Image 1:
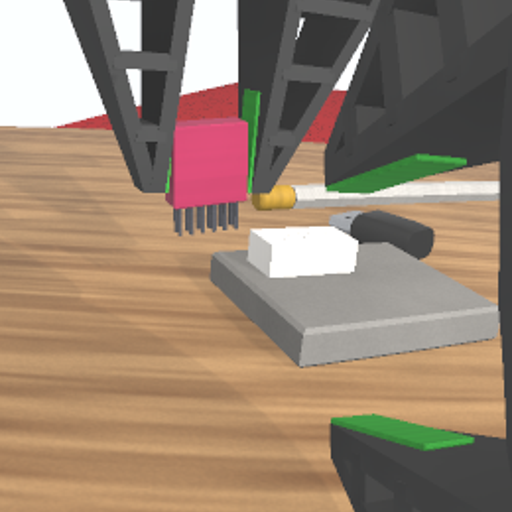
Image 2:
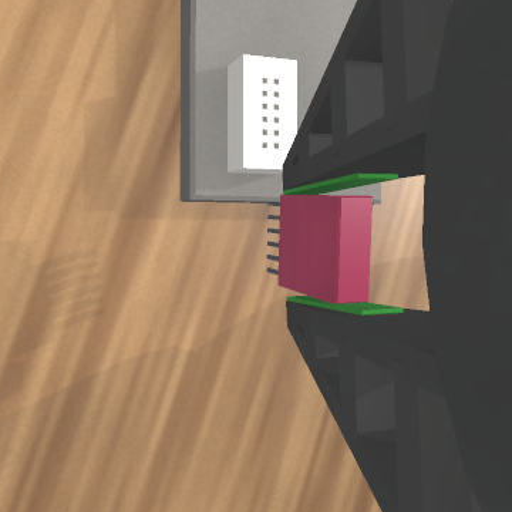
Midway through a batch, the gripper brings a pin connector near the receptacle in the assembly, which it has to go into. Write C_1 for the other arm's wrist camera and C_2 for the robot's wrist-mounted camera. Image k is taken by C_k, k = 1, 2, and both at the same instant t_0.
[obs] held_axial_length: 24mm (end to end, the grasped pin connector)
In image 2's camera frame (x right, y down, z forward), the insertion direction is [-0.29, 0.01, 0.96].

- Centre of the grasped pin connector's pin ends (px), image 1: [206, 230]
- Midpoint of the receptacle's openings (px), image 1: [304, 235]
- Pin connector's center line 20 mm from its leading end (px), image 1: [206, 139]
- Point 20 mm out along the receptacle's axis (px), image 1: [313, 149]
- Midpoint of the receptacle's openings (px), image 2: [270, 113]
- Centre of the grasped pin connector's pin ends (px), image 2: [274, 236]
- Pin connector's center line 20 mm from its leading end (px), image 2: [339, 247]
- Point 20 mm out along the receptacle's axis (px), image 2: [329, 85]
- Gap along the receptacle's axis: 2.1 mm
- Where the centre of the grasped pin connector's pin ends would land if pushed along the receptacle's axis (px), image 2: [269, 236]
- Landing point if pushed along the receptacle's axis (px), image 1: [205, 239]

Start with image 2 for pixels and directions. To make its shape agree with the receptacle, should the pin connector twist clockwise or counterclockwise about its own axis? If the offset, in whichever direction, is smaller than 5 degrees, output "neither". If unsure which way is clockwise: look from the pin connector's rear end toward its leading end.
neither

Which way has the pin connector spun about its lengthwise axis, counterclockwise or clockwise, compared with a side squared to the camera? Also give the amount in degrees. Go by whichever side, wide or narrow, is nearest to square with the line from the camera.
Counterclockwise, 9 degrees

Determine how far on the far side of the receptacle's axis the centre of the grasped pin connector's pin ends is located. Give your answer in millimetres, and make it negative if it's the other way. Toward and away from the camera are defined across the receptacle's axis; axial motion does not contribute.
-5.9

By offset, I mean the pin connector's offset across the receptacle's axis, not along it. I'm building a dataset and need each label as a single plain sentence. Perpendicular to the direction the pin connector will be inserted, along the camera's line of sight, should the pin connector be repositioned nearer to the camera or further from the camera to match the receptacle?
It should be repositioned further from the camera.

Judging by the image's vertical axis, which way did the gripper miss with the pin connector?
Down

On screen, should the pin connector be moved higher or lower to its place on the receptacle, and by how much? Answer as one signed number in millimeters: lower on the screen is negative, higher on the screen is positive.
+23.5 mm

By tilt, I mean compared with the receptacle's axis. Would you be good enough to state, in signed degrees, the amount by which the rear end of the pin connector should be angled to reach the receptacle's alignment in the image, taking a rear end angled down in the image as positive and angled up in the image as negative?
-5°

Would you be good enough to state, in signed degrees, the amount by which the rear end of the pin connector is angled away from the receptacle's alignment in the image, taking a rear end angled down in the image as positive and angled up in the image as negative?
+5°

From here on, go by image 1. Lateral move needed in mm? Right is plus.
21.8 mm

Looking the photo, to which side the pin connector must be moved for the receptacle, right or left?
Right

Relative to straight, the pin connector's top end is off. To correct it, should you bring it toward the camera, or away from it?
away

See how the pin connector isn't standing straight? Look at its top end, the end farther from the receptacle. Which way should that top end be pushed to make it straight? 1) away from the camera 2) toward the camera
1
